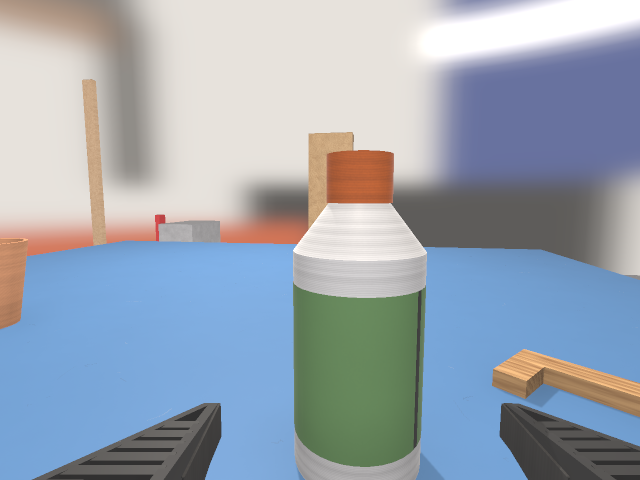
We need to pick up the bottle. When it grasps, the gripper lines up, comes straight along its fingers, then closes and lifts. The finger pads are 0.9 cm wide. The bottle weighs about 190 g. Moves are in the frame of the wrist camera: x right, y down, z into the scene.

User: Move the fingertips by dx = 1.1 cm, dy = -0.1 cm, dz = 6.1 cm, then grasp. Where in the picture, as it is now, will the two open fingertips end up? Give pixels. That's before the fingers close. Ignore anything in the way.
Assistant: [284, 346] and [454, 346]

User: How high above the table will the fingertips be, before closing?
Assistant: 5.0 cm

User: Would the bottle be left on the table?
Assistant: No

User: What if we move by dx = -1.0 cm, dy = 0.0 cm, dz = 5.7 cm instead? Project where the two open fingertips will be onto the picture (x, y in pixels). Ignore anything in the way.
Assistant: [234, 352] and [409, 353]

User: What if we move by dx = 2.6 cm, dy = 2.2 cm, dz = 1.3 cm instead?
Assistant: [316, 468] and [561, 468]

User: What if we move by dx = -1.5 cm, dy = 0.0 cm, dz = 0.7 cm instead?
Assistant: [176, 407] and [436, 407]

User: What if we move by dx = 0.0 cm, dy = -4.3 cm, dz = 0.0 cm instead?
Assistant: [221, 260] and [500, 260]

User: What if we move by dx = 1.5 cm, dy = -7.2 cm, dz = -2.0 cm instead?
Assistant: [267, 127] and [620, 127]

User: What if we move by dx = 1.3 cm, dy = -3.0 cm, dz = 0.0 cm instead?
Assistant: [269, 307] and [548, 307]
